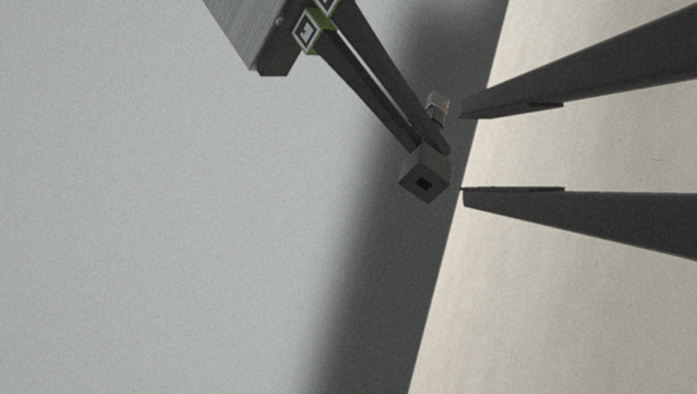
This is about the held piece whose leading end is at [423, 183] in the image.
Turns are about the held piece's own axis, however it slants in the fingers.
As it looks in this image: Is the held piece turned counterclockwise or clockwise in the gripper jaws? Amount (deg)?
6° clockwise
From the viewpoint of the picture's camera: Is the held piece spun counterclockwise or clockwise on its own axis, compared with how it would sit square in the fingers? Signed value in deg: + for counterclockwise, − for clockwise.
-6
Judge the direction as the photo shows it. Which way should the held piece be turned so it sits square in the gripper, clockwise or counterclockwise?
Counterclockwise
